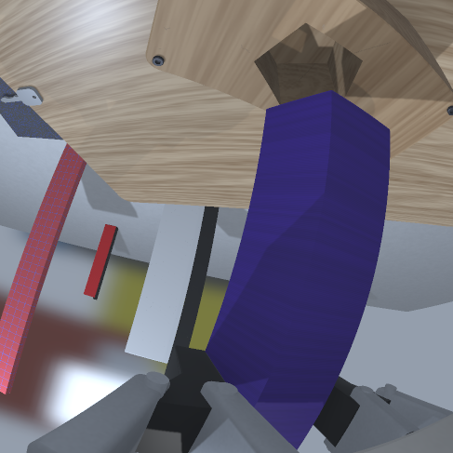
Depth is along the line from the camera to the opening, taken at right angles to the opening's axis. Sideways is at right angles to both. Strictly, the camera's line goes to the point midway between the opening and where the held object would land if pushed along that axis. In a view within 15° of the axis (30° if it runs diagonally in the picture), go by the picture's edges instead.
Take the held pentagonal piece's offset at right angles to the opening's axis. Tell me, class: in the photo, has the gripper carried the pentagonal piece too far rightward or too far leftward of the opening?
It has carried it too far rightward.
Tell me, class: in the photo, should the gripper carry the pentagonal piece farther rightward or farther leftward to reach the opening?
It should carry it farther leftward.
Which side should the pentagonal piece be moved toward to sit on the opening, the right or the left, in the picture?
left
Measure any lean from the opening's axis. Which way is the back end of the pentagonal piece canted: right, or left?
It's canted left.
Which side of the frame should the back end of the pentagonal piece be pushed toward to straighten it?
Right
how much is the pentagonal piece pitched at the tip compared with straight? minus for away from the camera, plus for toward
+14°
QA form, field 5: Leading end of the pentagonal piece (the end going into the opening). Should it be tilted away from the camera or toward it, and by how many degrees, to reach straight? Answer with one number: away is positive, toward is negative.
14°
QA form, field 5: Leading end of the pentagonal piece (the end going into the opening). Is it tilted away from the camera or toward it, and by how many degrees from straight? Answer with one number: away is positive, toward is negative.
-14°
